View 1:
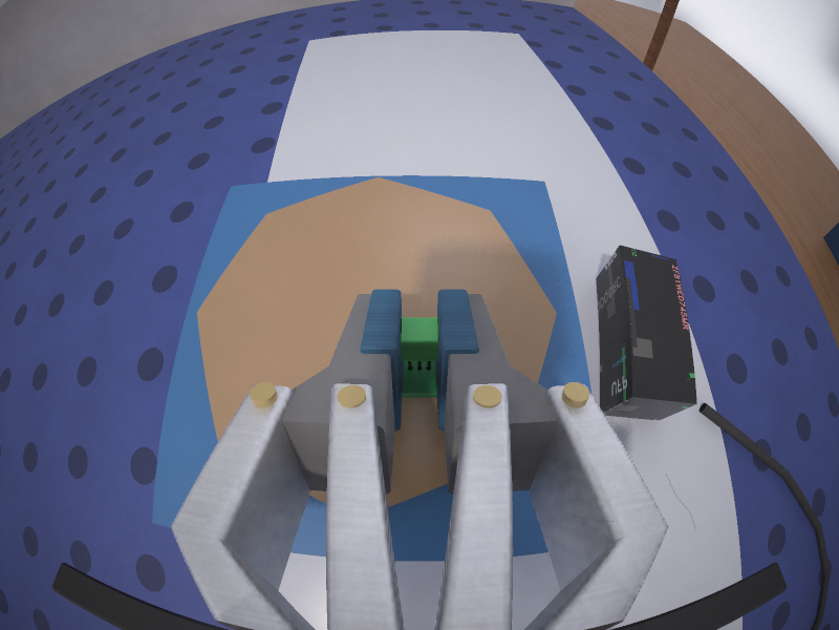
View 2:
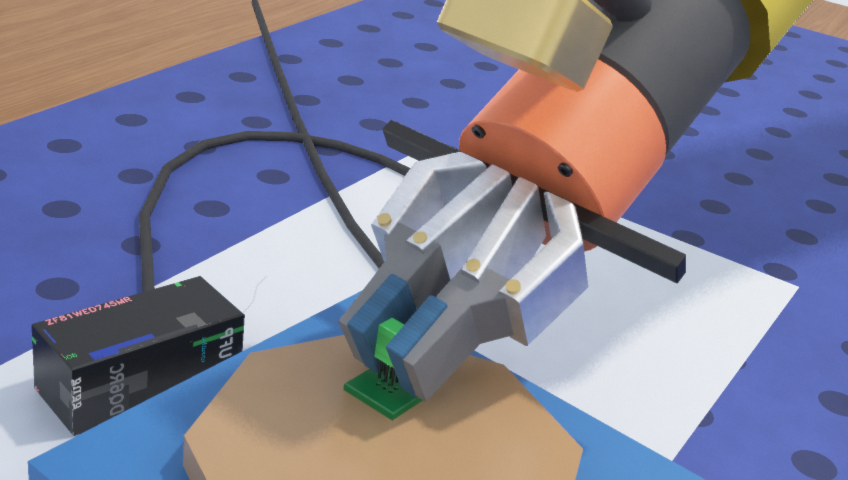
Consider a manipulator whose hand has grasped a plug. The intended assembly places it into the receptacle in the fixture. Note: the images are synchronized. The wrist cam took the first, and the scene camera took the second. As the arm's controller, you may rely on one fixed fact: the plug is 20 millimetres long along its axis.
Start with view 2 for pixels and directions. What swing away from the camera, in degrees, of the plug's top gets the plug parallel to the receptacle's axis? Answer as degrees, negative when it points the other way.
0.2
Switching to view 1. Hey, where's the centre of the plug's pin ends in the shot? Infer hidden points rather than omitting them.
(419, 360)
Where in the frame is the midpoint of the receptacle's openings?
(419, 363)
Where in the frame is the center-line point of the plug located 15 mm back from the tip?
(419, 338)
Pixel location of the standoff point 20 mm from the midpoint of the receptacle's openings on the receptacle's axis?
(420, 334)
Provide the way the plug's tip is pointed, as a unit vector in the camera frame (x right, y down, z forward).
[0.00, 0.45, 0.89]
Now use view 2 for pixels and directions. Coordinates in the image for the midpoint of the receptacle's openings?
(387, 386)
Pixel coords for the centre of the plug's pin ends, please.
(388, 379)
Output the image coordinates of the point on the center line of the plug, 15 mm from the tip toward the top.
(394, 340)
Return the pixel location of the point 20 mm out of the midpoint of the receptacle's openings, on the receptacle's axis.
(394, 333)
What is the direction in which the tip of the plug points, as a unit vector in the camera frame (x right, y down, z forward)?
[-0.14, 0.87, 0.48]
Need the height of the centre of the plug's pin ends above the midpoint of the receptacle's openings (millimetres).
2 mm
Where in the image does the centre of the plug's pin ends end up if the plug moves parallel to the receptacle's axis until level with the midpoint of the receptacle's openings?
(387, 386)
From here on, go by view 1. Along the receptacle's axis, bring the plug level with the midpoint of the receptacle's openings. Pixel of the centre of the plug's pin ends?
(419, 363)
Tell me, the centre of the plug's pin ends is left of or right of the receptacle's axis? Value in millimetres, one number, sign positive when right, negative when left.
0
